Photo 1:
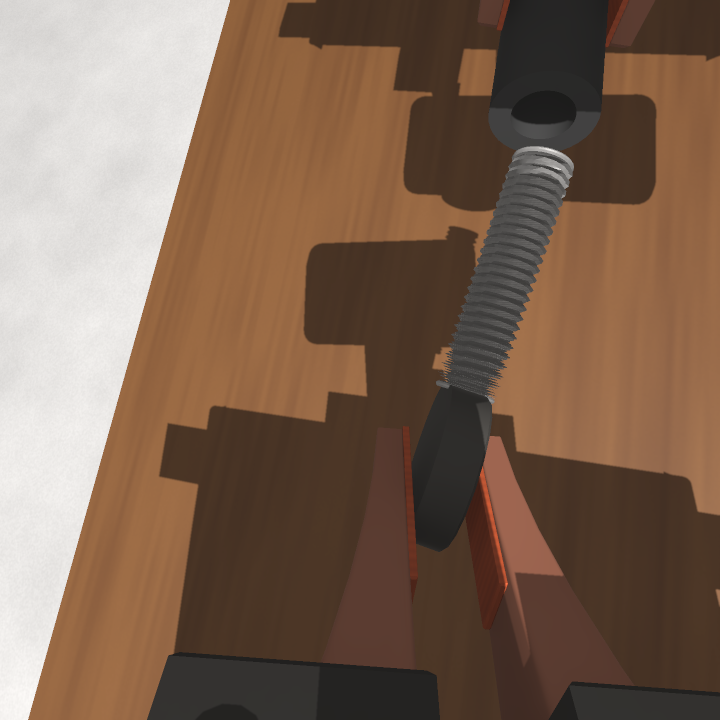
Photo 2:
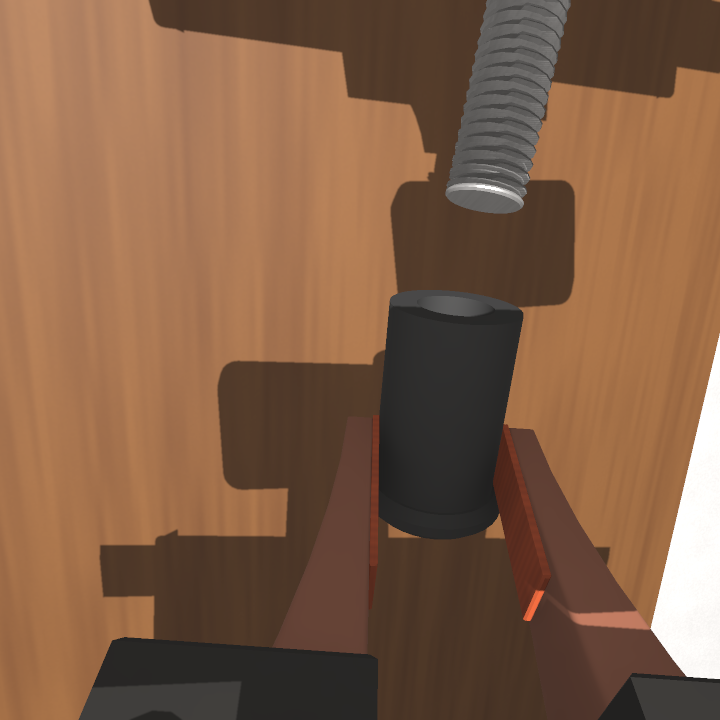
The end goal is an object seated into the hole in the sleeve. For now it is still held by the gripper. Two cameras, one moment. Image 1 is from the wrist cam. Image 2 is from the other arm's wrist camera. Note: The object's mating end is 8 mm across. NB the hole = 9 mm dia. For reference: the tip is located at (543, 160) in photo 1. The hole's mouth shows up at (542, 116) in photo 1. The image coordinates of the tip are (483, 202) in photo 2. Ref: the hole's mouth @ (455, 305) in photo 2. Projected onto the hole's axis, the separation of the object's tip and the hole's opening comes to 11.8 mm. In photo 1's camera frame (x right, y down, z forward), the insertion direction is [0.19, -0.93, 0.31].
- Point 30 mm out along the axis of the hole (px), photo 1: (522, 304)
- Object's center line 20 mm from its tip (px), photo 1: (493, 309)
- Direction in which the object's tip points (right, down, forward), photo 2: [-0.21, 0.98, 0.06]
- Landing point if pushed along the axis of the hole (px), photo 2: (466, 316)
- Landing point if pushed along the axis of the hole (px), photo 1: (551, 89)

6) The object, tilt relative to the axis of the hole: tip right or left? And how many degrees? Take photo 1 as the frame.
Right, 12.1 deg

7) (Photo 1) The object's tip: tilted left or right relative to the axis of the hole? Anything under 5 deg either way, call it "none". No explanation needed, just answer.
Right

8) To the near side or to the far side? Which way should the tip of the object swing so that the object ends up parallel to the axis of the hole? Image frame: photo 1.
Far side

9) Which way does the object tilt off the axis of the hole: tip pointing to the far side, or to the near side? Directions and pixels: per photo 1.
Near side

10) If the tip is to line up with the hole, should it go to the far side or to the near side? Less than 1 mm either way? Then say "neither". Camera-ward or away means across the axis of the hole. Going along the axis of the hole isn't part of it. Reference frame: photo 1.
Far side

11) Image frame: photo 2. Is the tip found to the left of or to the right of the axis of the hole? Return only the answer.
Right

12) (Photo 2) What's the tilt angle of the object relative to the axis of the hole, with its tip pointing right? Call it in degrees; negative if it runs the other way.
-4.6

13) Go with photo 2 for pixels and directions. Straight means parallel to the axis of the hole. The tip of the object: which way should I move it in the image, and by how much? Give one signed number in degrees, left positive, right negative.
-4.6°
